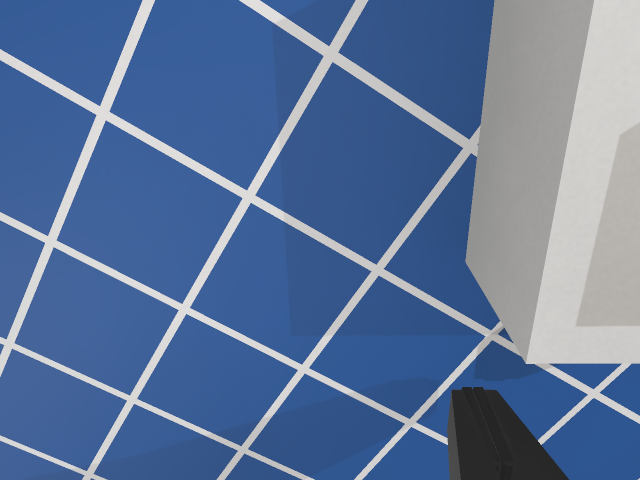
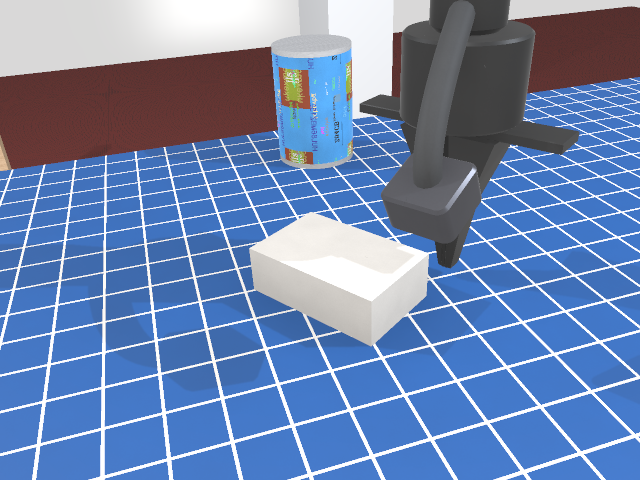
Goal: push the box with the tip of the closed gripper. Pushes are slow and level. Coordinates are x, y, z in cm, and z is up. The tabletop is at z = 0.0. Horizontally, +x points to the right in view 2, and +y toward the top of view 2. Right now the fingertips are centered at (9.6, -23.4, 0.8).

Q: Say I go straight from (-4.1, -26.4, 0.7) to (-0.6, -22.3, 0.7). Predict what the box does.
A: It slides, and turns clockwise by about 30° (seen from above).
